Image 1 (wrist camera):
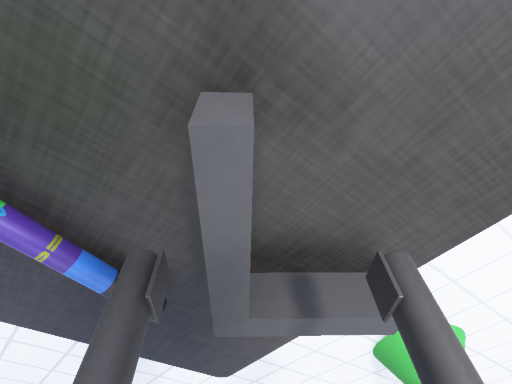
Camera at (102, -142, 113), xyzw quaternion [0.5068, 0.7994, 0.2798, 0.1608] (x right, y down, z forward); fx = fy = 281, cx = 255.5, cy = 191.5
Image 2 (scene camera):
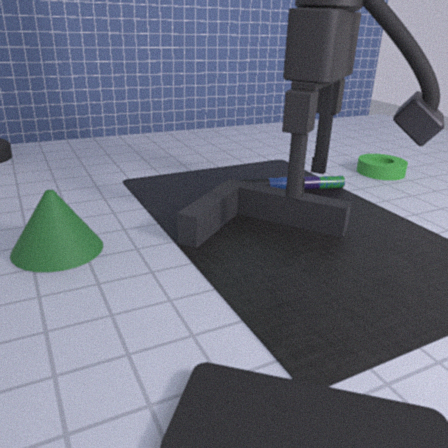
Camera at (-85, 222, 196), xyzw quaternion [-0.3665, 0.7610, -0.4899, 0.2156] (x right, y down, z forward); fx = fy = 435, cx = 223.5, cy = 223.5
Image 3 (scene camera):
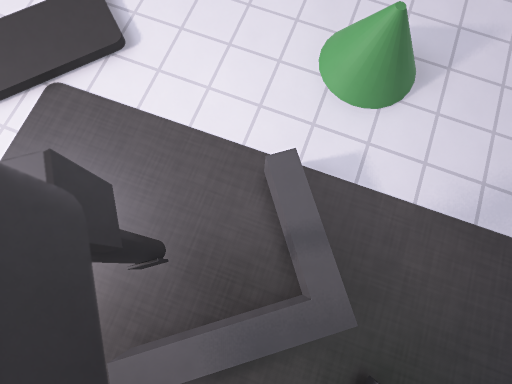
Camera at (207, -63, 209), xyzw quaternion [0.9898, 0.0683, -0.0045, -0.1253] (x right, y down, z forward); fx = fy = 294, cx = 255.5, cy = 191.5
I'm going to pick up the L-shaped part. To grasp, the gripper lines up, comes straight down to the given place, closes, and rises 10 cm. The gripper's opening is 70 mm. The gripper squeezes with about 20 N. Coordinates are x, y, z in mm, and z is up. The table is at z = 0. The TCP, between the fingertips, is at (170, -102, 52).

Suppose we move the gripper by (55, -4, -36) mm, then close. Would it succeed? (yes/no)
yes

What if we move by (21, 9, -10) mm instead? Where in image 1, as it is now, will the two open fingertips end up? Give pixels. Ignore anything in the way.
(181, 279) and (347, 279)

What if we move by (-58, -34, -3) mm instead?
(79, 36) and (421, 50)
